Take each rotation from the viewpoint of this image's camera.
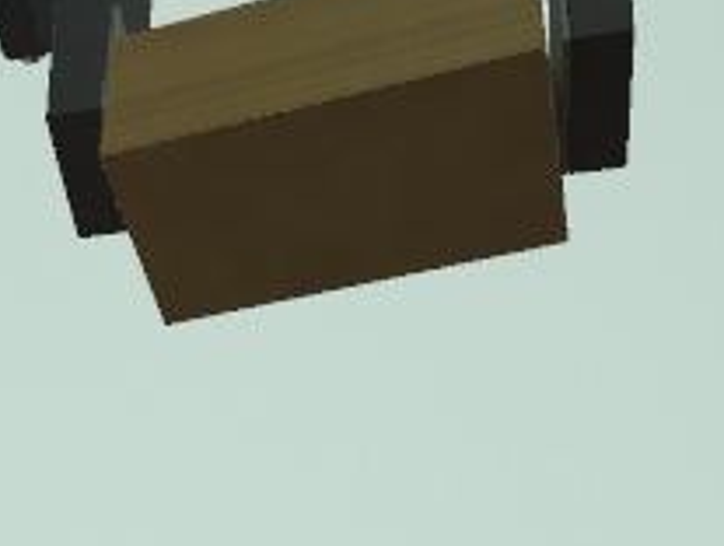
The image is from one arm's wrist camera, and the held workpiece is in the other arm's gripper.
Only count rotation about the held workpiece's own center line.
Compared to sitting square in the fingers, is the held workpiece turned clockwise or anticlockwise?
Anticlockwise
